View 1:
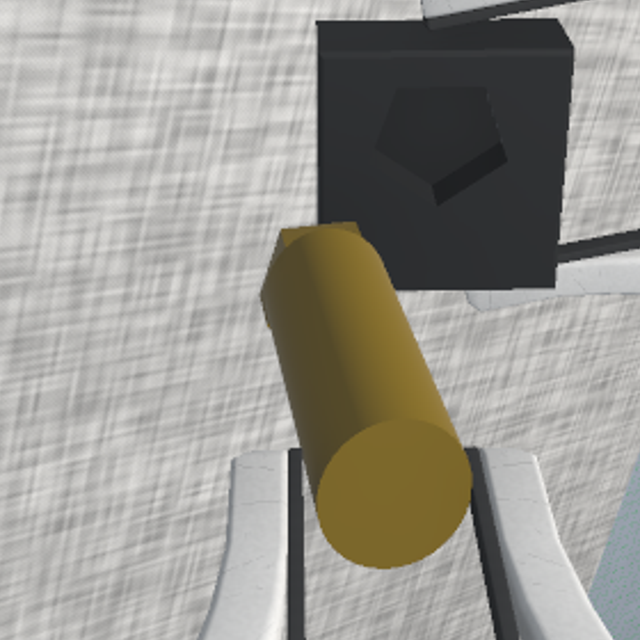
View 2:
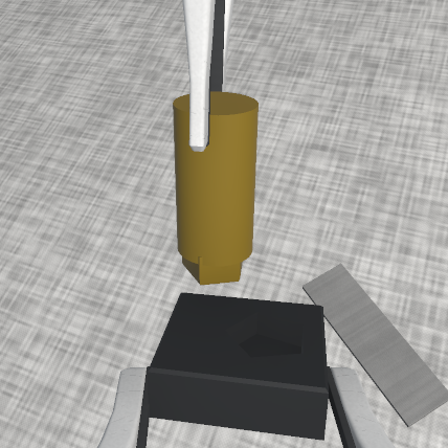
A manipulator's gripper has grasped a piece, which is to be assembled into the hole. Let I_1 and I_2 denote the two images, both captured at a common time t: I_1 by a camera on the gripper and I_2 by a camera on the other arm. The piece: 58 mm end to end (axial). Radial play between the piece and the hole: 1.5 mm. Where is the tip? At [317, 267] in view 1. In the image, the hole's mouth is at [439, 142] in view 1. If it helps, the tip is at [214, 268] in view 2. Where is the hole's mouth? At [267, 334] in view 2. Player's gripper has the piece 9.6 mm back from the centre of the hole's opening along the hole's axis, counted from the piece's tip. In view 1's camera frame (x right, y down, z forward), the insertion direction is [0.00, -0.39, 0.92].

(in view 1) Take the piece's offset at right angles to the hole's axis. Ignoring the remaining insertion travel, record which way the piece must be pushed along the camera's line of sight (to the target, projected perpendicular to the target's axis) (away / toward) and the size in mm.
Toward, 16.4 mm
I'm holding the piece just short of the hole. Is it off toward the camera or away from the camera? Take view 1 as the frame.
It's off away from the camera.
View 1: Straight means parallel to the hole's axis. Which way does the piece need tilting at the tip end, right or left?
Right
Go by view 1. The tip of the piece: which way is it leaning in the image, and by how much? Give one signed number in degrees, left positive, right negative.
9°
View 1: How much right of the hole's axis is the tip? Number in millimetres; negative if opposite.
-24.1
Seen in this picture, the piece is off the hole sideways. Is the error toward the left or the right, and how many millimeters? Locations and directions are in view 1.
Toward the left, 24.1 mm
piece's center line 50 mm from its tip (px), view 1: [381, 456]
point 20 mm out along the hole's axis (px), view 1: [453, 196]
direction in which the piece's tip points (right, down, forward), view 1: [-0.16, -0.37, 0.91]
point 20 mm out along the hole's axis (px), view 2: [271, 274]
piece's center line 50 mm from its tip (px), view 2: [215, 128]
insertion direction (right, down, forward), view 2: [-0.01, 0.95, 0.32]
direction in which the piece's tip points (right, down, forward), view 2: [0.01, 0.89, 0.46]
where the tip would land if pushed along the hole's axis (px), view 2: [214, 293]
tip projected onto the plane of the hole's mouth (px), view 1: [316, 239]
